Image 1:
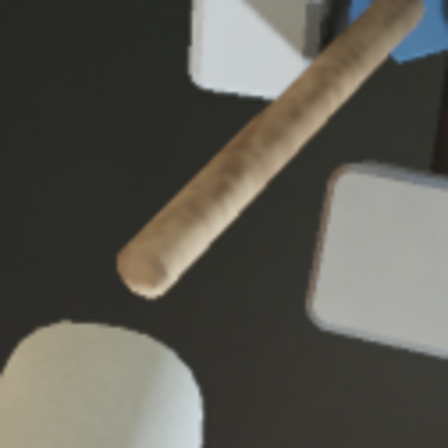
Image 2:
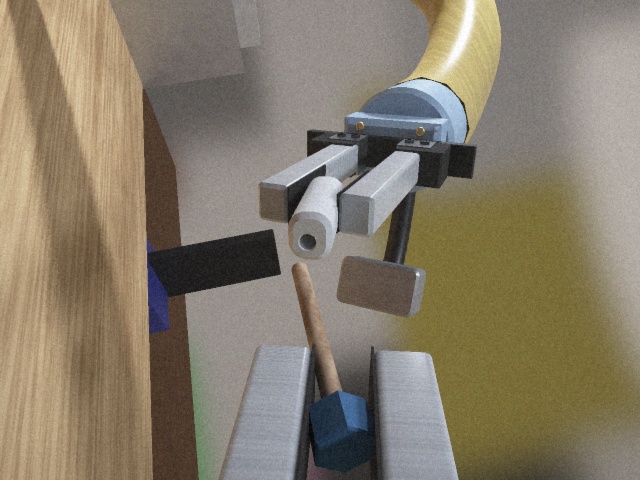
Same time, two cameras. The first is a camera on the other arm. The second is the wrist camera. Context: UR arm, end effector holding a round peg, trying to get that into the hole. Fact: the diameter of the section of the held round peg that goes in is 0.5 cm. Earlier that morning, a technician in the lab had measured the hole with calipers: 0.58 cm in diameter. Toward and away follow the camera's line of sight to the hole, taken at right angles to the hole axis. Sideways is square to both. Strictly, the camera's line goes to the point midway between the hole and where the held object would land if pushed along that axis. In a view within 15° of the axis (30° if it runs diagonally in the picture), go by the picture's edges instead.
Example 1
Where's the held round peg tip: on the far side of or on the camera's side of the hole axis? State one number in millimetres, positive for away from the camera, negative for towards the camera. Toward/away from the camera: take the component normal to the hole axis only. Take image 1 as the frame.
-1.7

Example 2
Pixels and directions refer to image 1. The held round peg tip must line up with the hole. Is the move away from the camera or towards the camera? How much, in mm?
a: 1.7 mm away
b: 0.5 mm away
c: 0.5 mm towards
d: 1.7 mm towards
a

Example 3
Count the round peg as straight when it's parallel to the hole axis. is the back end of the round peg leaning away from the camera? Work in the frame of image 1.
no

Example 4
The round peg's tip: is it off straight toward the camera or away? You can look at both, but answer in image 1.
Away, by 12°.

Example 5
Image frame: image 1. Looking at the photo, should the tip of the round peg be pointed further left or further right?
It should be pointed further right.

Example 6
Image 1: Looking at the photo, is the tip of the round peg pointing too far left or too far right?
It's pointing too far left.
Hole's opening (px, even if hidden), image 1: [98, 393]
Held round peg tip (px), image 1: [138, 275]
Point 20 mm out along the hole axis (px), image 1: [148, 271]
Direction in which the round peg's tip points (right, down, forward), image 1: [-0.58, 0.43, -0.69]
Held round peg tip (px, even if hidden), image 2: [299, 267]
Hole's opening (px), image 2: [307, 242]
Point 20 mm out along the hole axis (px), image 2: [297, 268]
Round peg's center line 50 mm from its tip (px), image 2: [329, 387]
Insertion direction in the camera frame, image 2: [0.14, -0.39, 0.91]
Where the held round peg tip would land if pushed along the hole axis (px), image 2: [307, 247]
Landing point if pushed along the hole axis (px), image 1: [97, 373]

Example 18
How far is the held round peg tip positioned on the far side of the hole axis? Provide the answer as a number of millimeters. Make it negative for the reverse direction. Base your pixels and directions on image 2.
1.7

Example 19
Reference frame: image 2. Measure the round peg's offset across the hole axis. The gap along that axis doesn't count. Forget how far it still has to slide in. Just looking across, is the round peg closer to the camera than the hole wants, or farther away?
farther away
